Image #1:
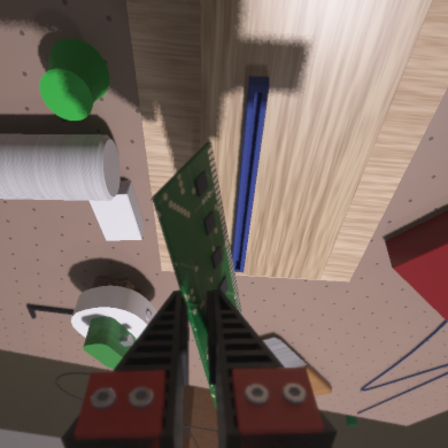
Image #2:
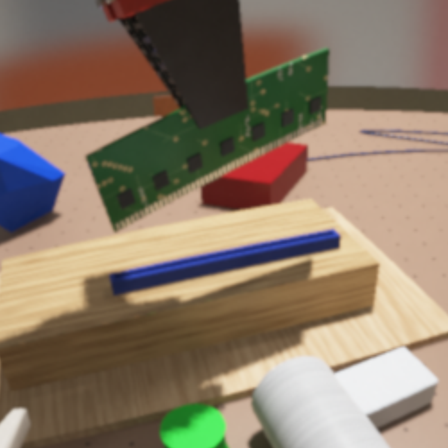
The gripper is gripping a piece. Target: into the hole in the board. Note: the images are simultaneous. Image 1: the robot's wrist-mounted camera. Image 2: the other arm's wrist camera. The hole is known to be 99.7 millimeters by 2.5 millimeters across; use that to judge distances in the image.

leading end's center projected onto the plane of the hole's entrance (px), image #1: (234, 199)
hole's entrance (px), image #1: (245, 201)

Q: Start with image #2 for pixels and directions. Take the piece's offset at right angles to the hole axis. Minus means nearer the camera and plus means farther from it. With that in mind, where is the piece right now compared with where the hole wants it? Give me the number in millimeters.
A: -5.2 mm

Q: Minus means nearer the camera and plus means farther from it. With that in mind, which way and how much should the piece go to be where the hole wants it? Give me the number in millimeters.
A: +5.2 mm
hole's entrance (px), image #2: (229, 252)

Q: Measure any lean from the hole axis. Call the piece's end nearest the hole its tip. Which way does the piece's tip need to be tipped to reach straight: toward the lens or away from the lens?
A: Toward the lens, by 21°.

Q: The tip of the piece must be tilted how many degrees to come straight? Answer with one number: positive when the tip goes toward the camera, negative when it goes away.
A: +21°
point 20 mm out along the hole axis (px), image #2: (227, 210)
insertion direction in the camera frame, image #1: [0.07, -0.81, 0.58]
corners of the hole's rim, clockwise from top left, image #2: (119, 273), (328, 231), (330, 234), (119, 276)

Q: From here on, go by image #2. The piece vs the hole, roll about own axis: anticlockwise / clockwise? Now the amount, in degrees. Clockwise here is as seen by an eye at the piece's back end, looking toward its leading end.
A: anticlockwise, 15°

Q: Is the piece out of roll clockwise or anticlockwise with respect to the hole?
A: anticlockwise

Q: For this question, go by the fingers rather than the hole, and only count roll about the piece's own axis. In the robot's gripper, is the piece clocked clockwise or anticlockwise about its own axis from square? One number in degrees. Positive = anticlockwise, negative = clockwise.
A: 12
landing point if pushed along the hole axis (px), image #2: (231, 258)
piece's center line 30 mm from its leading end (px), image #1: (202, 315)
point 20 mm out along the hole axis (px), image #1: (245, 232)
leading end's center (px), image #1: (232, 265)
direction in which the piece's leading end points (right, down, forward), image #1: [0.39, -0.65, 0.65]

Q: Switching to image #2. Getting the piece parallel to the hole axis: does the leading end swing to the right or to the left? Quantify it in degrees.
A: left, 3°

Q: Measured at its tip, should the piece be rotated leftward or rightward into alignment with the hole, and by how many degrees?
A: Leftward, 3°
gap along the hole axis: 39.5 mm
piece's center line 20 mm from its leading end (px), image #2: (222, 131)
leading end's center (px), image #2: (227, 171)
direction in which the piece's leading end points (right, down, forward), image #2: [0.08, 0.54, 0.84]
